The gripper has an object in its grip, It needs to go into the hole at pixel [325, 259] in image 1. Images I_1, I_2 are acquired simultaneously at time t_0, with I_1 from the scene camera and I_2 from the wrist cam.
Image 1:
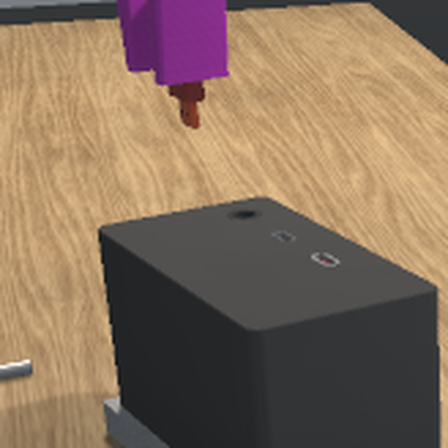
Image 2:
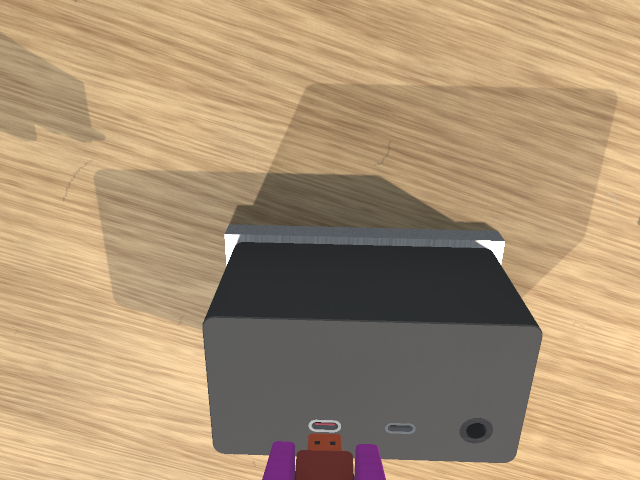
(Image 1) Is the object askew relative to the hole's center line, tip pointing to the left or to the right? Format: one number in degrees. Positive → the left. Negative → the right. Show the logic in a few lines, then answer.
Tip at x=191, y=125
10 mm back along its center line: x=185, y=85
If it were straight, that would be at x=187, y=85
The difference has a component of 1.6 px to the left
At about 3.96 px/mm, that's 1.6 / 3.96 = 0.4 mm
Its back end leans asin(0.4 / 10) = 2° that way, so its tip points to the right
Answer: -2
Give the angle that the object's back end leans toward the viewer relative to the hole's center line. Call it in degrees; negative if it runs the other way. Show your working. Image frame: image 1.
If it were straight, the object would be seen about 76° from end-on
It's seen about 76° from end-on
Its back end leans 76 - 76 = 0°
Answer: 0
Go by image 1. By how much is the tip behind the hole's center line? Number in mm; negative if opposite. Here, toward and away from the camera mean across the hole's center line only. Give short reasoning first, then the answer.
Image 1: tip at x=191, y=125, hole at x=325, y=259
Image 2: tip at x=324, y=437, hole at x=324, y=425
Let g be the gap along the axis, d the offset away from image 1's camera, and s the offset to the right in image 1
s ≈ -33.1 mm
In image 1 it looks 35.0 mm out along the axis: 0.95 g + 0.31 d + 0.01 s = 35.0
In image 2 it looks 0.1 mm across the axis (right is positive): 0.91 d - 0.42 s = 0.1
Solving: g = 42.1 mm, d = -15.2 mm
Answer: -15.2
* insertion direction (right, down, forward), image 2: [0.03, -0.41, 0.91]
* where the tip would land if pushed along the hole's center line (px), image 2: x=327, y=337
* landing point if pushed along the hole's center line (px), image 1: x=206, y=284
